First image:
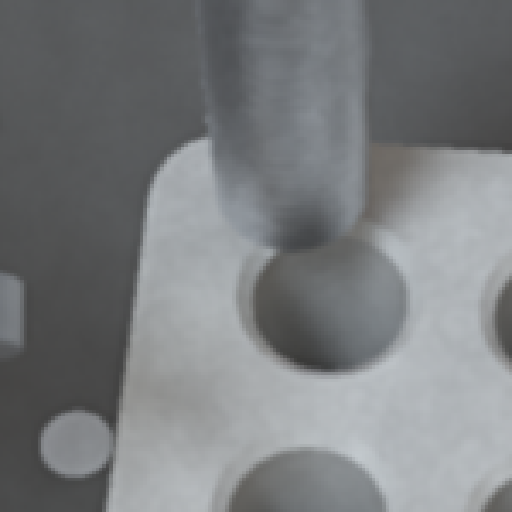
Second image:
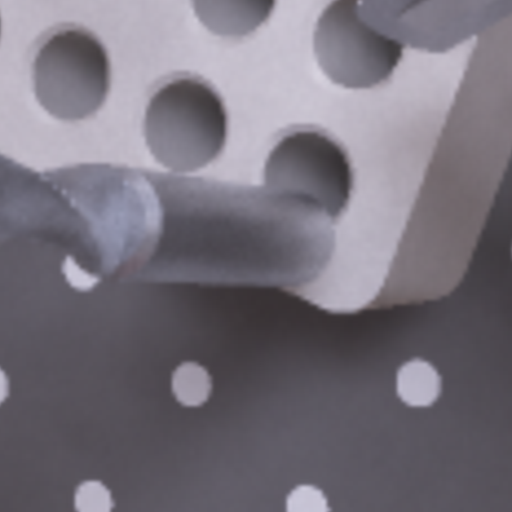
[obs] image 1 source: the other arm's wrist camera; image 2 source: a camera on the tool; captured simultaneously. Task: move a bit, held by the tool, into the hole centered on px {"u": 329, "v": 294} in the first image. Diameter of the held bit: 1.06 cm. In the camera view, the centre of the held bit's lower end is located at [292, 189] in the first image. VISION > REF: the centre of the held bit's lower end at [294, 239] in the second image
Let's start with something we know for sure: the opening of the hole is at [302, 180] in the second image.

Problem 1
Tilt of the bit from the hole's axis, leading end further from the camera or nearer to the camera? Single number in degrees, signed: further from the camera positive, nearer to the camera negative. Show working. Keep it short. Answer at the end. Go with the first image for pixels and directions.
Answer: If it were straight, the bit would be seen about 33° from end-on
It's seen about 30° from end-on
Its back end leans 33 - 30 = 3° nearer to the camera, so its leading end points further from the camera
So: 3
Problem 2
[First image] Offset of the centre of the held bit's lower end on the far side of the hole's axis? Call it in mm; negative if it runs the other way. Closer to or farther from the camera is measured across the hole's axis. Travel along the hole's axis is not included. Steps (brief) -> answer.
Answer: The first image: leading end at [292, 189], hole at [329, 294]
The second image: leading end at [294, 239], hole at [302, 180]
Let g be the gap along the axis, d the offset away from the first image's camera, and s the offset to the right in the first image
s ≈ -2.3 mm
In the first image it looks 7.0 mm out along the axis: 0.52 g + 0.86 d + 0.01 s = 7.0
In the second image it looks 6.5 mm across the axis (down is positive): 0.97 d - 0.24 s = 6.5
Solving: g = 3.4 mm, d = 6.1 mm
So: 6.1
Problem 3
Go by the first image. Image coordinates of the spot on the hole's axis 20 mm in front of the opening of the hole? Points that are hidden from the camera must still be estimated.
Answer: [324, 122]
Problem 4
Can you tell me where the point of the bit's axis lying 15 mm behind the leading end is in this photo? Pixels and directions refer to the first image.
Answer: [286, 67]
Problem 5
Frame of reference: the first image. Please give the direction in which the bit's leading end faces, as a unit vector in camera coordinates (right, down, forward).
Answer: [0.01, 0.29, 0.96]
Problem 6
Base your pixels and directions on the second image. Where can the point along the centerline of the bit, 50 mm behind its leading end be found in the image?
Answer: [62, 217]
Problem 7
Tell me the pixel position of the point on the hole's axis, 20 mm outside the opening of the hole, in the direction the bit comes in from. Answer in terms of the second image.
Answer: [222, 179]
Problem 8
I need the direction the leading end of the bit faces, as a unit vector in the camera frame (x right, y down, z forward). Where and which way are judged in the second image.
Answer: [0.48, 0.06, 0.88]
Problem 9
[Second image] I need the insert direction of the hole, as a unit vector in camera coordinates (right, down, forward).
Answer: [0.49, 0.00, 0.87]
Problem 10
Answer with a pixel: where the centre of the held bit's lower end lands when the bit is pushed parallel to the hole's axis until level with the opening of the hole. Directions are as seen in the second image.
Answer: [307, 238]
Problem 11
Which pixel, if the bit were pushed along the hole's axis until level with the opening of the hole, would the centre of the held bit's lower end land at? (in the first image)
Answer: [293, 218]
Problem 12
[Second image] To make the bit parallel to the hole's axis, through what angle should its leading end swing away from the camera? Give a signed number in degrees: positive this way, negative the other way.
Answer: -1
